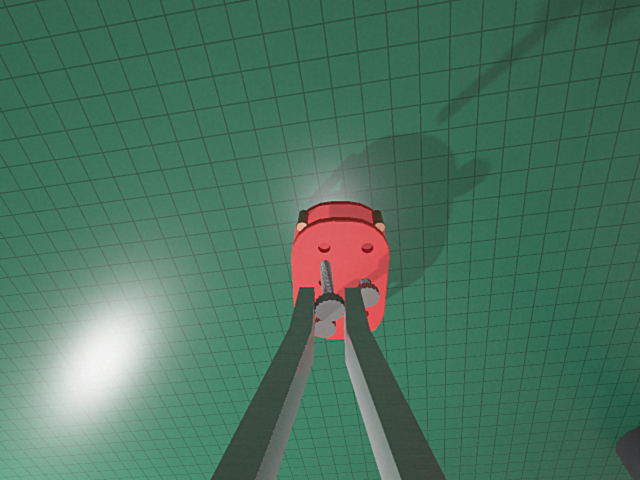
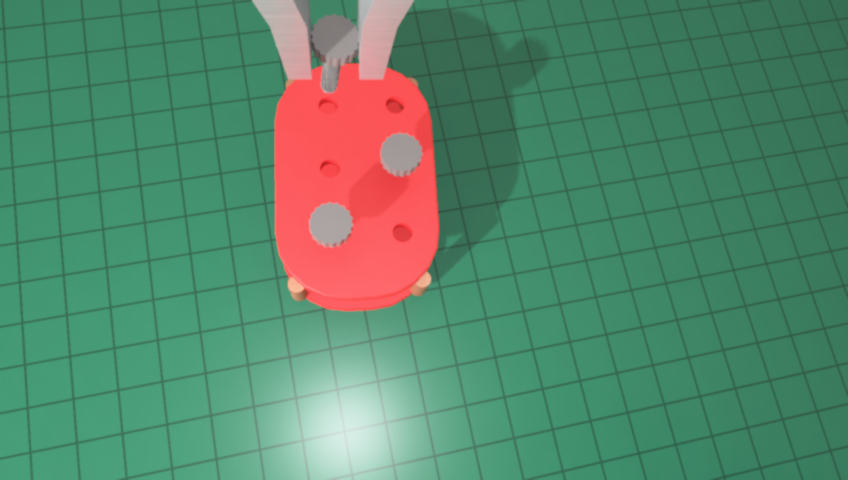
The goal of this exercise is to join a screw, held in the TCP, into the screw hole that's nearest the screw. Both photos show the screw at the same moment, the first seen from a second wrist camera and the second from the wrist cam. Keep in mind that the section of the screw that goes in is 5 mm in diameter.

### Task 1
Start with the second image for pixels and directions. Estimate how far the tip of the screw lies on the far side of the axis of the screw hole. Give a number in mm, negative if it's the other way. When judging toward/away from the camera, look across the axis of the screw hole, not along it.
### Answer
-0.3

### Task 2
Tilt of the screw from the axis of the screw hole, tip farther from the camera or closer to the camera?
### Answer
farther

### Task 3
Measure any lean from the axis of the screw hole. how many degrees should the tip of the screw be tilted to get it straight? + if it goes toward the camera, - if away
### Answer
+4.5°

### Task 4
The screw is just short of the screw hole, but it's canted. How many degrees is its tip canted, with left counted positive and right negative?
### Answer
+4.4°

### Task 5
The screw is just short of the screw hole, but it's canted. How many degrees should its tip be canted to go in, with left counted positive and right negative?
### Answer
-4.4°
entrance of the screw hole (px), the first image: (324, 247)
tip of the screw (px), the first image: (325, 264)
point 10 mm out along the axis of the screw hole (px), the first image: (323, 259)
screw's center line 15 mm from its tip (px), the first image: (327, 286)
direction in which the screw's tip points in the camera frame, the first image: [-0.06, -0.58, 0.82]
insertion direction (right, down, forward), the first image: [0.02, -0.51, 0.86]
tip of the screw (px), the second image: (329, 85)
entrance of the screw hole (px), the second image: (328, 105)
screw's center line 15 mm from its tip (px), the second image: (332, 62)
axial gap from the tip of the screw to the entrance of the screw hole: 13.0 mm
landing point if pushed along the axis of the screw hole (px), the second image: (330, 106)
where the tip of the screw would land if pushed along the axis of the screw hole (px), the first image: (325, 248)
